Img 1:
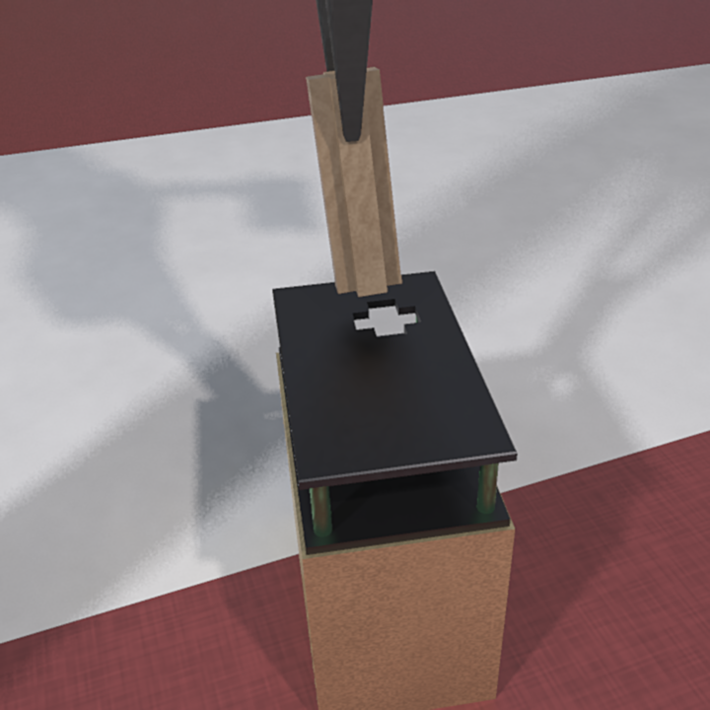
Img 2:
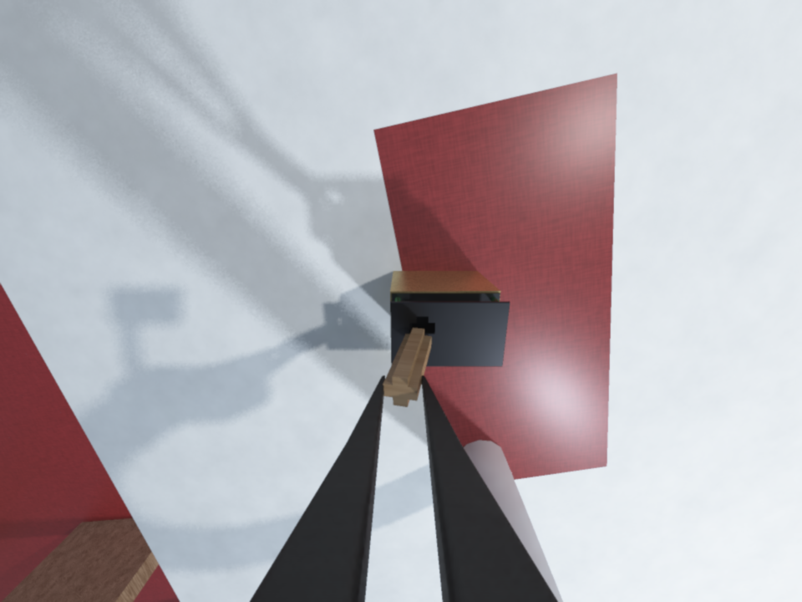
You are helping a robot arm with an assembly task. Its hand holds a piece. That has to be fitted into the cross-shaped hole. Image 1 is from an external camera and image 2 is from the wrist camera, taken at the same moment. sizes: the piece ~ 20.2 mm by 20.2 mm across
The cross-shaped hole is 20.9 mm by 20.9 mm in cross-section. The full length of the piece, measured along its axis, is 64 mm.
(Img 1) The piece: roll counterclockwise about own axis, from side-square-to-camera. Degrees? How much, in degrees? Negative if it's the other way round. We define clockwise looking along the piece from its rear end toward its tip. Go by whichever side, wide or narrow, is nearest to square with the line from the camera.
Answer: 6
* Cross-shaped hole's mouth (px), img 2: [422, 328]
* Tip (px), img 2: [418, 340]
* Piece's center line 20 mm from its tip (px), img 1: [360, 222]
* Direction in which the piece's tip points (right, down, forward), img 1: [0.12, 0.90, 0.41]
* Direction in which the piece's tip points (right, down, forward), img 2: [0.22, -0.36, 0.91]
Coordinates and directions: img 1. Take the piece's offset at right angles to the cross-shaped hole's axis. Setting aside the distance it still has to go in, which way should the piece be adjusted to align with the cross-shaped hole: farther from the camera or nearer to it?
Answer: Nearer
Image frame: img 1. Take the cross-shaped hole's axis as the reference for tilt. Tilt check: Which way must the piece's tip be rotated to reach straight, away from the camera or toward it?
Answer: The tip must be rotated 12° away from the camera.
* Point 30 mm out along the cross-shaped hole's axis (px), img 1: [385, 234]
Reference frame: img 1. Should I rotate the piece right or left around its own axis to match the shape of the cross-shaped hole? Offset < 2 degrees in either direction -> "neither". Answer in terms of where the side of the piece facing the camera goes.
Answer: neither
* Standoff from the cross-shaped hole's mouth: 11.2 mm
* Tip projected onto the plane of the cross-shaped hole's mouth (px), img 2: [417, 334]
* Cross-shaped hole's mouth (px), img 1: [386, 317]
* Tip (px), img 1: [368, 283]
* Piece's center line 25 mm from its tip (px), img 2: [412, 356]
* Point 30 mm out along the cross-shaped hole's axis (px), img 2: [424, 345]
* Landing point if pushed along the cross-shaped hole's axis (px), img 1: [369, 313]
